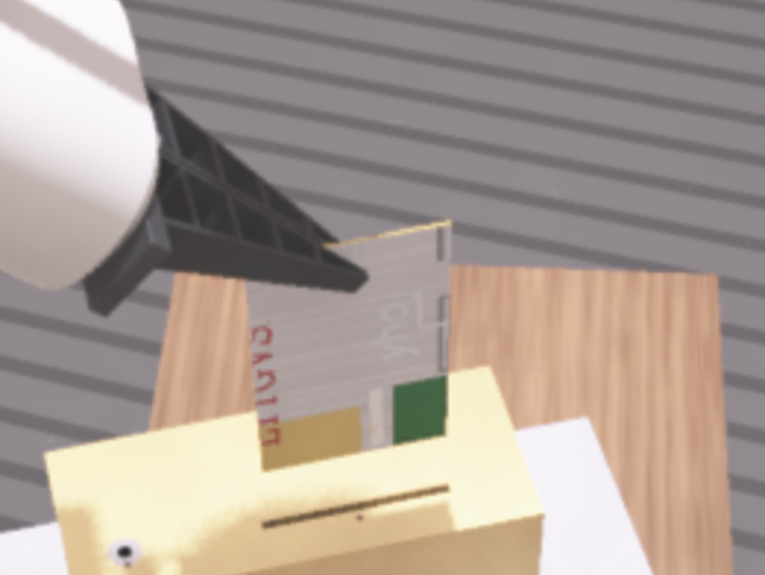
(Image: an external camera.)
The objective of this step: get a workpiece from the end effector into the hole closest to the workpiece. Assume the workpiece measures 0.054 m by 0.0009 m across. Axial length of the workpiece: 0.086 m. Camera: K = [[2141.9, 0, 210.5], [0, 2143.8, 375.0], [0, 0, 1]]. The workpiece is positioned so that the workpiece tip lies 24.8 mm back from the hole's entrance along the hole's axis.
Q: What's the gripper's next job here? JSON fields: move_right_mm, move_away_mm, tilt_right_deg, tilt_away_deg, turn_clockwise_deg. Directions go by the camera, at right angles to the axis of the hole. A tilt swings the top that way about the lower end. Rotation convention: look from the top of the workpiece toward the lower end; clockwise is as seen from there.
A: {"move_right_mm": -0.1, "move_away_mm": 0.5, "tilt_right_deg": 0, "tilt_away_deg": 0, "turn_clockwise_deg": 0}

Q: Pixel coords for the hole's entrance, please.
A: (355, 505)

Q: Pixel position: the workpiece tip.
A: (354, 454)

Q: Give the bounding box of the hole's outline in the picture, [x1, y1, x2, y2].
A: [261, 483, 449, 528]

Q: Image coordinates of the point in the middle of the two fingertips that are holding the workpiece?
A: (358, 276)

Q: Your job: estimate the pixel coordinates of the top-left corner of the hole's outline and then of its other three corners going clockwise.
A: (261, 520), (447, 483), (449, 490), (263, 528)

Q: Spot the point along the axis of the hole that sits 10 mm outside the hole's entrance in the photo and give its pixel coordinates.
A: (355, 484)

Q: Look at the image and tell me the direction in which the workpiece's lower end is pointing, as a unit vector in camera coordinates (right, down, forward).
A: [0.07, 0.65, 0.75]

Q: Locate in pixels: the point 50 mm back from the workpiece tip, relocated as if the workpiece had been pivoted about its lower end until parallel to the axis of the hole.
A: (351, 336)

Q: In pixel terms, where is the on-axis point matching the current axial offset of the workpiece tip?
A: (354, 452)

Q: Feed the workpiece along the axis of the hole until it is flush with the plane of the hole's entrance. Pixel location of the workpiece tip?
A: (356, 507)
